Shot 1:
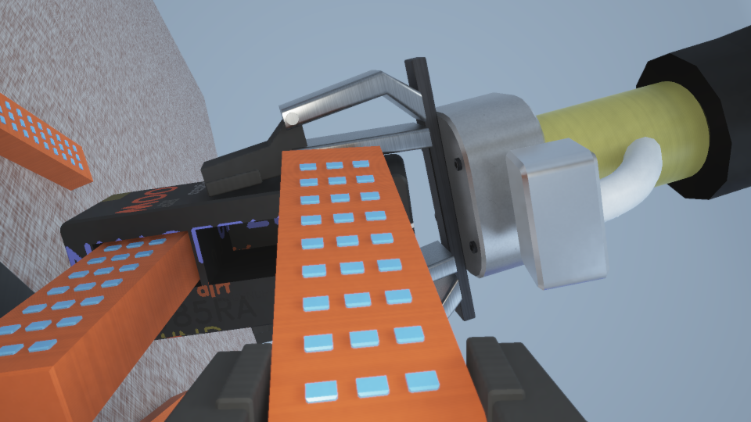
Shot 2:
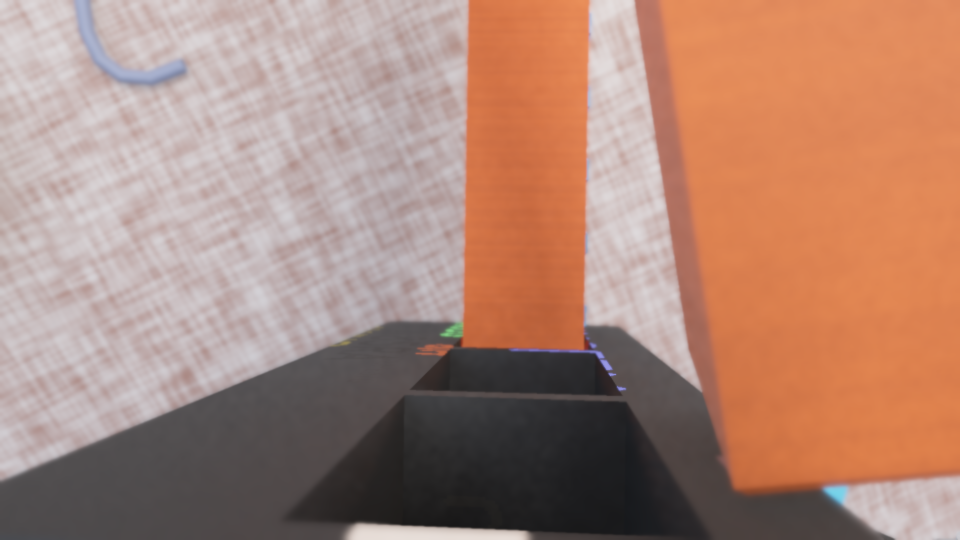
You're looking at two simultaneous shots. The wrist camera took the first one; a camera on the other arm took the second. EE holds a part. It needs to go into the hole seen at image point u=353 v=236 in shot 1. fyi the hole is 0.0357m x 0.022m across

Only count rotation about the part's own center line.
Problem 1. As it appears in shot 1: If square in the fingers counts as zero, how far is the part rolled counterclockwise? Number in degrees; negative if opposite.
-0.6
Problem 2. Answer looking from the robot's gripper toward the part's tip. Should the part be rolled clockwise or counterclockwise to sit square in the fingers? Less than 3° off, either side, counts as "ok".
ok
